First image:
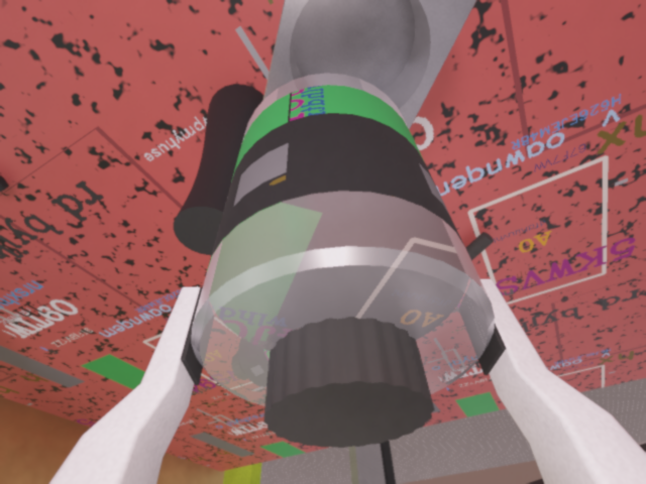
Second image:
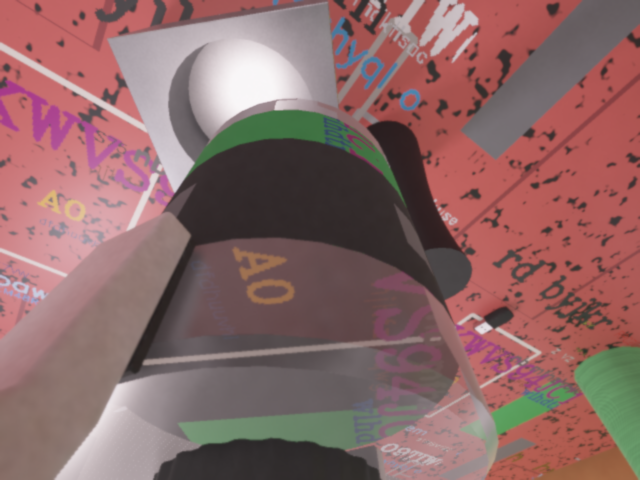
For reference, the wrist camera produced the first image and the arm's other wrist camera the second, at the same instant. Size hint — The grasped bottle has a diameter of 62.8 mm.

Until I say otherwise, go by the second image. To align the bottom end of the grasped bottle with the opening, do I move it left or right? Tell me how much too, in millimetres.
Left, 26.3 mm

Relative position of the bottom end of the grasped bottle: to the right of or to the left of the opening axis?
Right

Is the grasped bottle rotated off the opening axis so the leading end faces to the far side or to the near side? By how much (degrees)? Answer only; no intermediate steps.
0°
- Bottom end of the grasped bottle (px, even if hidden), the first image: (326, 157)
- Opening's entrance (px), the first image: (359, 58)
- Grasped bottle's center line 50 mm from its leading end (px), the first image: (334, 248)
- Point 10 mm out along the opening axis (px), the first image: (362, 65)
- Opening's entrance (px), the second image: (243, 121)
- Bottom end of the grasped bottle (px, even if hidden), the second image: (295, 195)
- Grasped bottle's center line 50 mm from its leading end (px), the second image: (286, 307)
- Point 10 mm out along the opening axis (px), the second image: (239, 129)
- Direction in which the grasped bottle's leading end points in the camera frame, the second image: [-0.01, -0.60, 0.80]
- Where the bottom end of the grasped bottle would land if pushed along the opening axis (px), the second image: (300, 137)
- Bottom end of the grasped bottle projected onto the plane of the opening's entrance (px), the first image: (321, 102)
